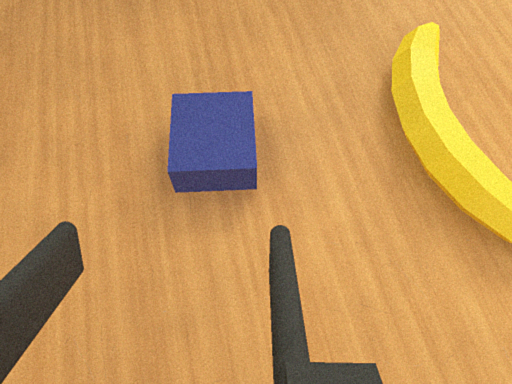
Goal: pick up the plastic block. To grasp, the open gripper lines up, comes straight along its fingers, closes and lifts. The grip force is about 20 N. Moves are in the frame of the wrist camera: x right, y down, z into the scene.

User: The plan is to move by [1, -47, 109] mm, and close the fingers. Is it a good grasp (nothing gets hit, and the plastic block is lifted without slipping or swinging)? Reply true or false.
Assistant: true
